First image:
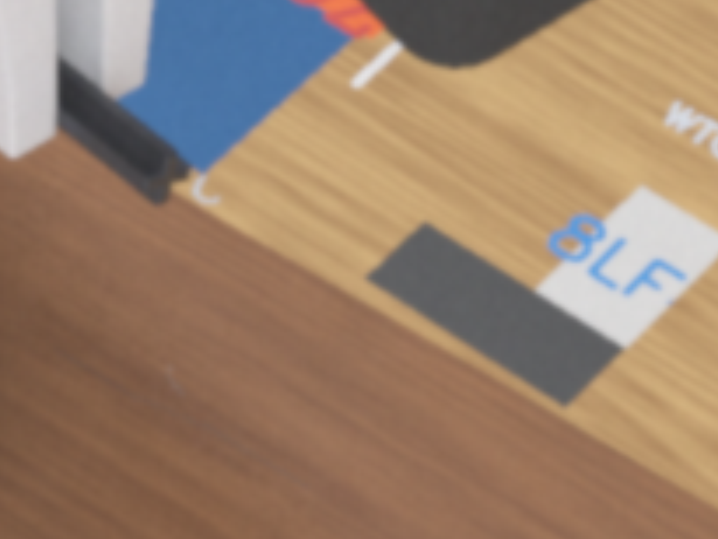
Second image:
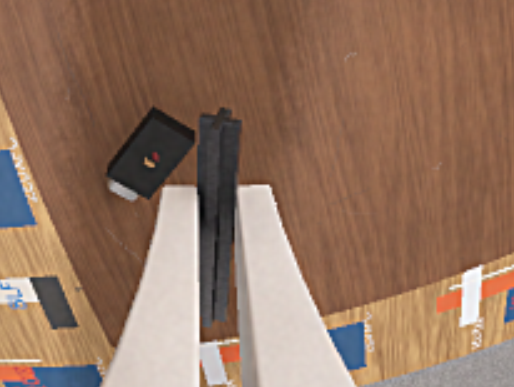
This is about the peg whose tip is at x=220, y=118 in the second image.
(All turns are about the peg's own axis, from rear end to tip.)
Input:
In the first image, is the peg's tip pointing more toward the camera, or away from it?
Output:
Toward
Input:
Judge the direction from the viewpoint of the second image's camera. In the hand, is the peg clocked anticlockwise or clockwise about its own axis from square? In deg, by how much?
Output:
Clockwise, 19 deg
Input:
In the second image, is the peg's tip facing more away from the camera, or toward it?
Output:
Toward
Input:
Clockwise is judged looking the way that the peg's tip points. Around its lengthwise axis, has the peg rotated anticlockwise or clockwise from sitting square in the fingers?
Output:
Anticlockwise
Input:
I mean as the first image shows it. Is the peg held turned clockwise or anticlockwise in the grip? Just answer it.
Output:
Clockwise
